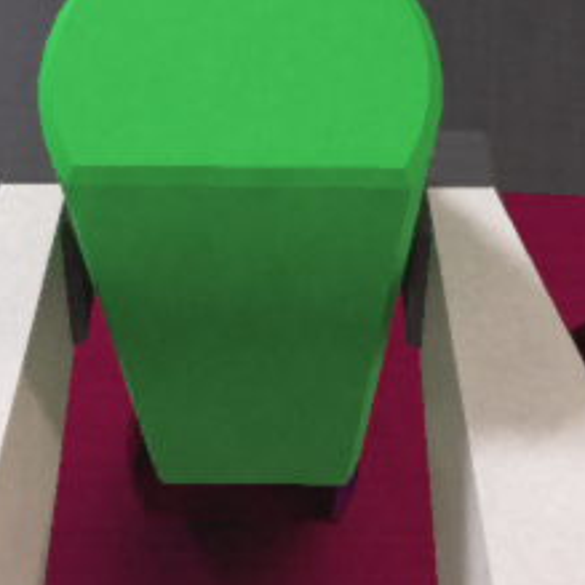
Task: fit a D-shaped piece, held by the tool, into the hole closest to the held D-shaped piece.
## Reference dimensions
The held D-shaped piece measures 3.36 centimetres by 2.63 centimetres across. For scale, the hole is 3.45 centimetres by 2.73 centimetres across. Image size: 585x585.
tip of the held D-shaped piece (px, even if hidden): x=255, y=418
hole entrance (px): x=243, y=444
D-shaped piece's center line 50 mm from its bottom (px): x=251, y=322
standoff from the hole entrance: 0.004 m
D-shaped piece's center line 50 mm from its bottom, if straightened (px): x=287, y=292
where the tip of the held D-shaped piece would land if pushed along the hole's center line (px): x=253, y=427
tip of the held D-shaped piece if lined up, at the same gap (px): x=245, y=435
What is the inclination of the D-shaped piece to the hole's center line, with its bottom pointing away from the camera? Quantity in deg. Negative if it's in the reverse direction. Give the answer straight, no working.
6
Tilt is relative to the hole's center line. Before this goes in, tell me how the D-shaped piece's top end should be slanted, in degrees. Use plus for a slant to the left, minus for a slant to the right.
-4°
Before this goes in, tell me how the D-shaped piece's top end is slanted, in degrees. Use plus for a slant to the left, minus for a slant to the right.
+4°
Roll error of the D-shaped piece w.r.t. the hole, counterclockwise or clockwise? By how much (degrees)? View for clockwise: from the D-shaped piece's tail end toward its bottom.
0°
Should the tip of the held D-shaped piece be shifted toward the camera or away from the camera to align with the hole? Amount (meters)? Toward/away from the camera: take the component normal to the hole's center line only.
toward, 0.003 m
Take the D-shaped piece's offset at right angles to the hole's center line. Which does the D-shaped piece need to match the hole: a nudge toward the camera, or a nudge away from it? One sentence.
It needs a nudge toward the camera.
